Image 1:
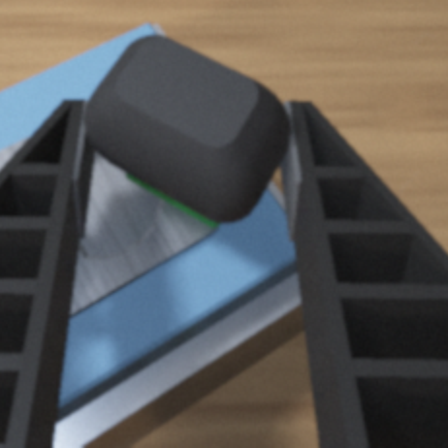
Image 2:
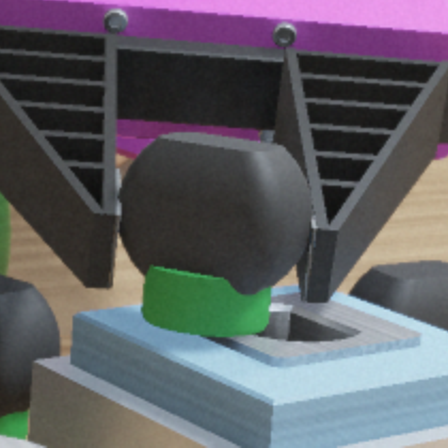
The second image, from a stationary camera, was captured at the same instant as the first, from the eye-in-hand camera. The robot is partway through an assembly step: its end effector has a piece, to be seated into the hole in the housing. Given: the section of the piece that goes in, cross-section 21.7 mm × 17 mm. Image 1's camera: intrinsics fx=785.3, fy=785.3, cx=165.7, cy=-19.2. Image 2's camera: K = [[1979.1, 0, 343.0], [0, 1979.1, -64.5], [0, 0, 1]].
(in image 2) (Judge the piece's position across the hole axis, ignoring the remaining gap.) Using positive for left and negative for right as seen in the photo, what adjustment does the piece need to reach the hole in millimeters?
-15.3 mm

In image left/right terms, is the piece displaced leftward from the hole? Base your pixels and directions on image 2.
Yes

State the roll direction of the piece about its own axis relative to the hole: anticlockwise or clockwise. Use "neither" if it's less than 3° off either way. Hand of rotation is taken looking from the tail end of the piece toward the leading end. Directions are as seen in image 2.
anticlockwise

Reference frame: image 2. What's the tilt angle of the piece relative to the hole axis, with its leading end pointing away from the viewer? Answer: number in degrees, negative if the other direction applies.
-2.2

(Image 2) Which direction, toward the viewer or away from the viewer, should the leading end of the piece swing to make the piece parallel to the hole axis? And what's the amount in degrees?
2.2° away

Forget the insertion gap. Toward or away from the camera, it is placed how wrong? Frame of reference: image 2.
Too much toward the camera
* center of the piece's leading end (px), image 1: (186, 176)
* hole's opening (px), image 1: (97, 192)
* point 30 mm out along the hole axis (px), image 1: (85, 103)
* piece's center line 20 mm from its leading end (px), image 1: (186, 123)
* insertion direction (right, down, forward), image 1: [-0.01, 0.64, 0.77]
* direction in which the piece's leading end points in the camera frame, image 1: [0.02, 0.62, 0.79]
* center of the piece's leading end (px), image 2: (204, 321)
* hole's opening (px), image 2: (294, 322)
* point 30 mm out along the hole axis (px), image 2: (306, 150)
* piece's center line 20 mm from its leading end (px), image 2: (215, 204)
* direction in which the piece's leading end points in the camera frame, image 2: [-0.10, 1.00, 0.02]
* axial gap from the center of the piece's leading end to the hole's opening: 0.5 mm
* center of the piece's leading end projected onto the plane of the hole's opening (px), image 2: (204, 324)
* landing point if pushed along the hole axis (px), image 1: (186, 177)

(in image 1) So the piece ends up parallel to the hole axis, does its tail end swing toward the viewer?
no

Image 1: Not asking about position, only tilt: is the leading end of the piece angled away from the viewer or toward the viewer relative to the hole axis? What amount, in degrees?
1.9° away
